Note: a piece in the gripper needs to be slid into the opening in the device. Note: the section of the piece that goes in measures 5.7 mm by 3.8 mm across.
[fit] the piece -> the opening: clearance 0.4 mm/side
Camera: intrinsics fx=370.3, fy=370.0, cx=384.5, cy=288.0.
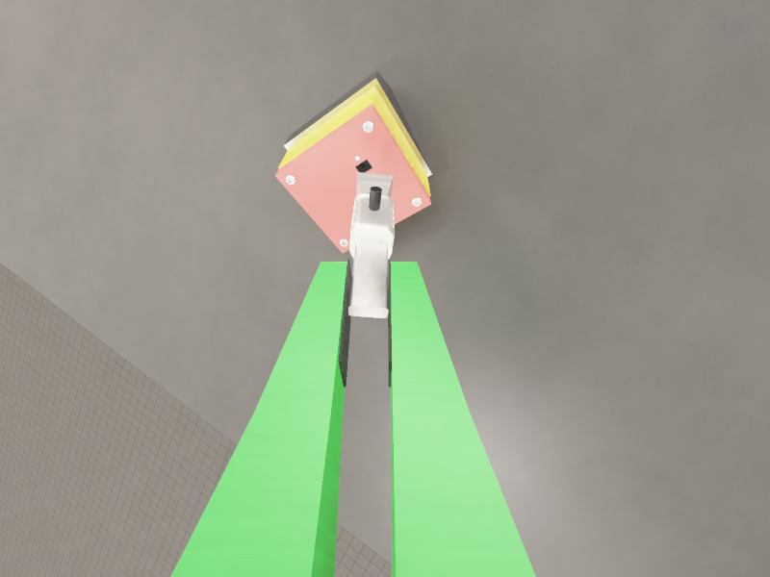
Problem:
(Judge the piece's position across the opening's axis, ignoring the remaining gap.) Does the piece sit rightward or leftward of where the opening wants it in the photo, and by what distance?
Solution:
Rightward, 5.4 mm
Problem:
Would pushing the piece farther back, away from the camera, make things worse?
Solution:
No
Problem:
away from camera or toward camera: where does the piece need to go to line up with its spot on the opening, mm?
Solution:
away from camera, 5.0 mm
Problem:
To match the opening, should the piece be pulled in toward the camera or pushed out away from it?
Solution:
Pushed out
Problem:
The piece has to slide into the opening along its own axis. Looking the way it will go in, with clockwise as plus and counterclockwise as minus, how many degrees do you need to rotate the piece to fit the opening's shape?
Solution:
-39°
